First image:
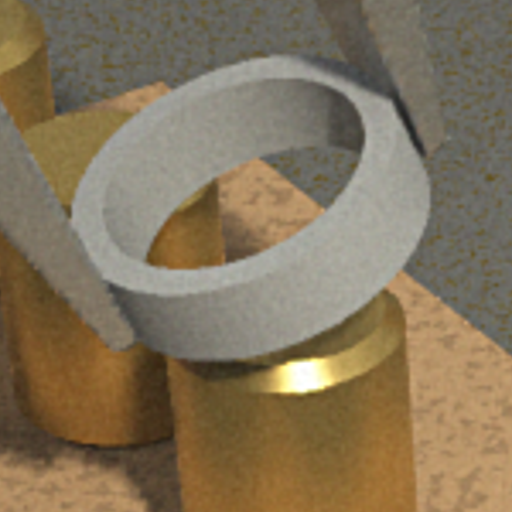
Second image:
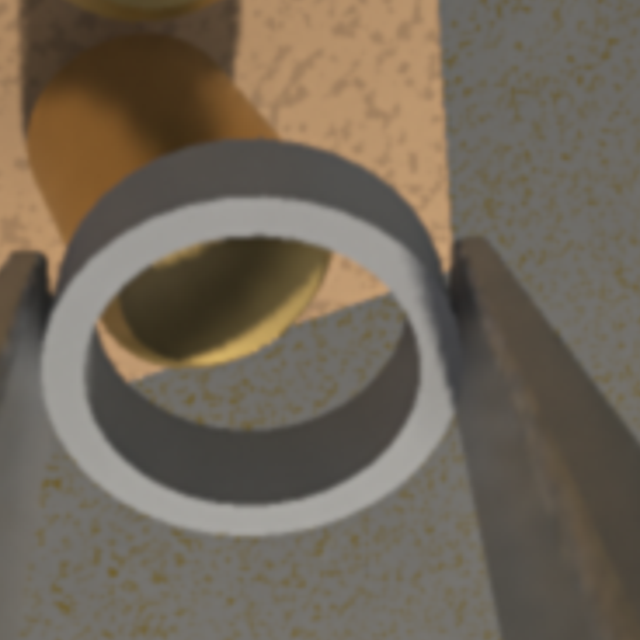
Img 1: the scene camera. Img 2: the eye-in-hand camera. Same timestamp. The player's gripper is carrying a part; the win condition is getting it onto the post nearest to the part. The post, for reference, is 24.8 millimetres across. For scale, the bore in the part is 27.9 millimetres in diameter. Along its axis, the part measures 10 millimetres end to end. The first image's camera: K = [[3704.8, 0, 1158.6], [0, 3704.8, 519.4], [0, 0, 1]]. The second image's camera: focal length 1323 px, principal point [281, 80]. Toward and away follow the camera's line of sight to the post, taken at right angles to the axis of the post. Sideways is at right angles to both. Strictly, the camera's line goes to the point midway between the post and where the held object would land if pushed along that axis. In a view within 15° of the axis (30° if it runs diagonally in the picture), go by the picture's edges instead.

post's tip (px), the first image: [284, 309]
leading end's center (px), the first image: [270, 240]
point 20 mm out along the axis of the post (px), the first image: [269, 143]
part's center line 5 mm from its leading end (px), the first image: [252, 205]
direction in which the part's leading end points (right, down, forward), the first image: [0.21, 0.65, 0.73]
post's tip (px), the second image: [224, 271]
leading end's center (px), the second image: [251, 307]
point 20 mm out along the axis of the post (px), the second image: [307, 398]
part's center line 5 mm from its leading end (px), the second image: [252, 342]
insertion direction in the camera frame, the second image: [-0.38, -0.40, 0.84]
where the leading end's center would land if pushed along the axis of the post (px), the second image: [221, 261]
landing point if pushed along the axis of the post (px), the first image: [276, 305]
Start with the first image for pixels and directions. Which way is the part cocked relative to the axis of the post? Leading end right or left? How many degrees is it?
right, 18°
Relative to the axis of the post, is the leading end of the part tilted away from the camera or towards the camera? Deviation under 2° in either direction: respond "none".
away
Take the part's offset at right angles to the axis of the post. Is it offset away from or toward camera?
Away
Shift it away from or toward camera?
Toward
